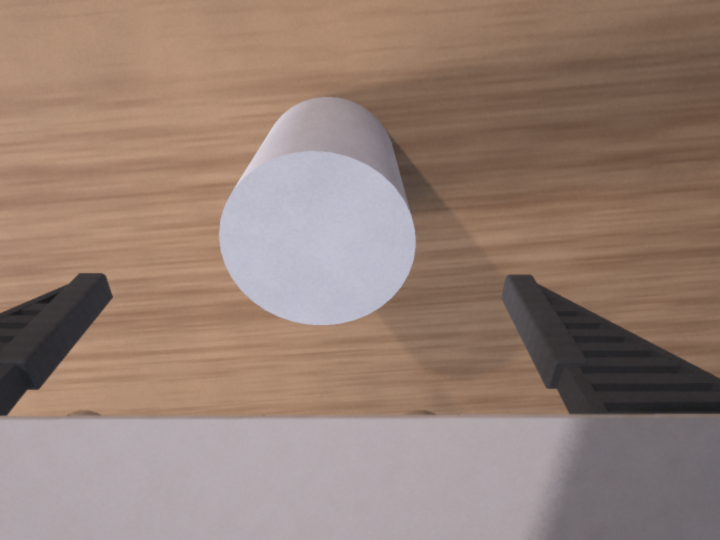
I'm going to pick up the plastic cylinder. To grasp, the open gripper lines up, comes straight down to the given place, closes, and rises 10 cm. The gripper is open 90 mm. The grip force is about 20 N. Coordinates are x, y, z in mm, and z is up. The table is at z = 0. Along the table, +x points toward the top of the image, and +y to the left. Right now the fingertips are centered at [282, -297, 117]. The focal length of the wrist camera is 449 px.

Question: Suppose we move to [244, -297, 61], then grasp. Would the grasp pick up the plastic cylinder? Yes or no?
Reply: No

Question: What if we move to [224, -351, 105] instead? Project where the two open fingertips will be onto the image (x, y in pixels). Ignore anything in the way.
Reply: [350, 416] and [630, 416]

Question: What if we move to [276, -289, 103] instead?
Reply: [108, 276] and [451, 277]
